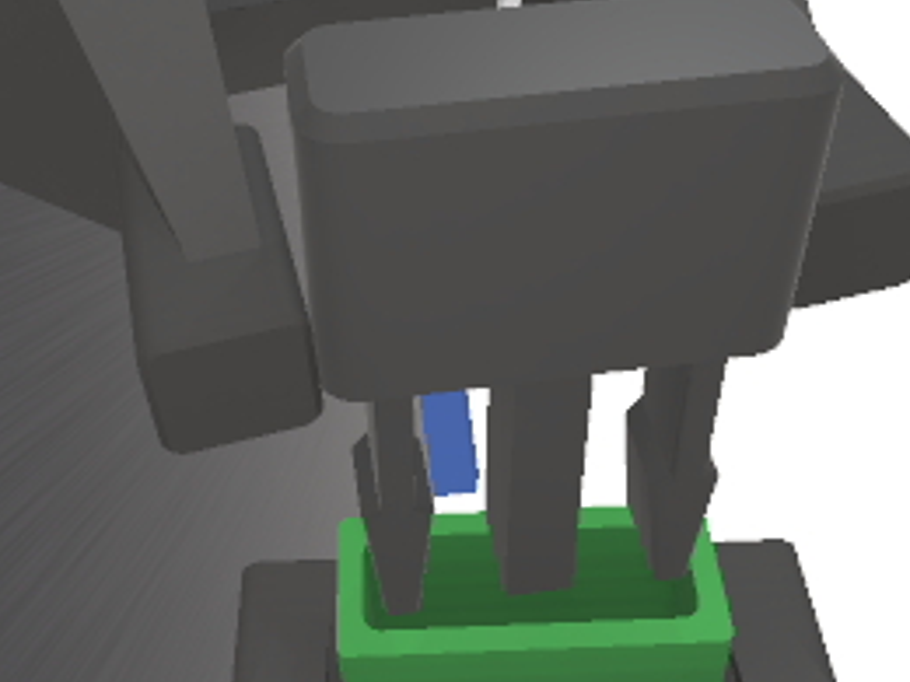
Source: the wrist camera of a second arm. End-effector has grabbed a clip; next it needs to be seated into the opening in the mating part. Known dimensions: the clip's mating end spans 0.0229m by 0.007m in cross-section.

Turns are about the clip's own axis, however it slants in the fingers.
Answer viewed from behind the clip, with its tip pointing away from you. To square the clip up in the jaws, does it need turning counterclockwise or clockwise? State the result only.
Counterclockwise

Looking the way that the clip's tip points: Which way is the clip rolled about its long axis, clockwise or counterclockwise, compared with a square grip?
Clockwise

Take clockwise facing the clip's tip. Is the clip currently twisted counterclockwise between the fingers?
Yes

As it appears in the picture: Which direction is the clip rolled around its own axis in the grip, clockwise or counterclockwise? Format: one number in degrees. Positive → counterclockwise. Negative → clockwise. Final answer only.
-6
